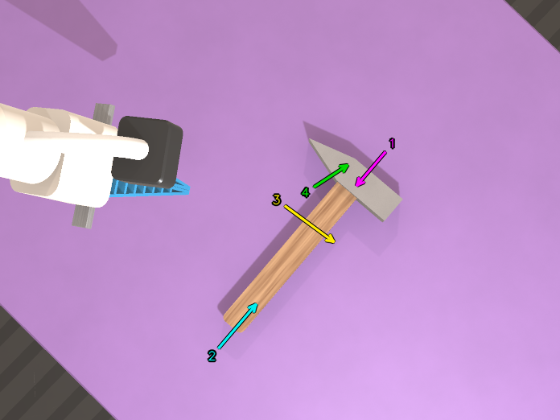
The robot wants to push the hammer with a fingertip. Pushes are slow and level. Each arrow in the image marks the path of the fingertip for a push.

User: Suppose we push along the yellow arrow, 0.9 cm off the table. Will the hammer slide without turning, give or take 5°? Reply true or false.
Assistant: false
